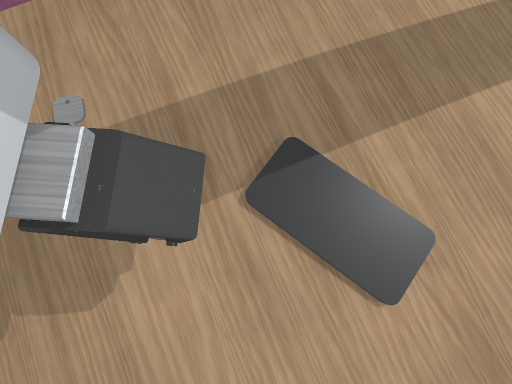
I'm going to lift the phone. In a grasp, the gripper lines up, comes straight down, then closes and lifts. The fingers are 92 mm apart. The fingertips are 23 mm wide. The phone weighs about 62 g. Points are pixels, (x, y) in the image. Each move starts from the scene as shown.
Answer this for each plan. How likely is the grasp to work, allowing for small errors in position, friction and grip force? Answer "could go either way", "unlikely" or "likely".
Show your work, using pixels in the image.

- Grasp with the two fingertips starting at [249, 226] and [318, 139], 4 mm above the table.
Way in: clear.
The fingers overlap it by 4 mm from their tips.
Width at the pads: 67 mm
Once gripped, the pads press on it head-on.
Weight: about 62 g
Center of mass: [337, 216], 49 mm horizontally from the middle of where it's gripped
The pads can hold that.
Answer: likely

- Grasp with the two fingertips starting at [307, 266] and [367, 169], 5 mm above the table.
Way in: clear.
The fingers overlap it by 3 mm from their tips.
Width at the pads: 67 mm
Once gripped, the pads press on it head-on.
Weight: about 62 g
Center of mass: [337, 216], 1 mm horizontally from the middle of where it's gripped
The pads can hold that.
Answer: likely

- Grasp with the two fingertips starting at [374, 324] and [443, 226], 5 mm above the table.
Way in: clear.
The fingers overlap it by 3 mm from their tips.
Width at the pads: 66 mm
Once gripped, the pads press on it head-on.
Weight: about 62 g
Center of mass: [337, 216], 64 mm horizontally from the middle of where it's gripped
The pads can hold that.
Answer: likely

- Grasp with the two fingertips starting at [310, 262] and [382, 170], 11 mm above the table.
Way in: clear.
Between the pads: nothing. They close 3 mm short of it.
Answer: unlikely

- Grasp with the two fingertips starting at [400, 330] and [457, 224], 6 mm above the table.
Way in: clear.
The fingers overlap it by 2 mm from their tips.
They only catch its edge, so the first finger pushes it aside.
Answer: unlikely

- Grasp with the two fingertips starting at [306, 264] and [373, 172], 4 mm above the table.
Way in: clear.
The fingers overlap it by 4 mm from their tips.
Width at the pads: 66 mm
Once gripped, the pads press on it head-on.
Weight: about 62 g
Center of mass: [337, 216], 2 mm horizontally from the middle of where it's gripped
The pads can hold that.
Answer: likely
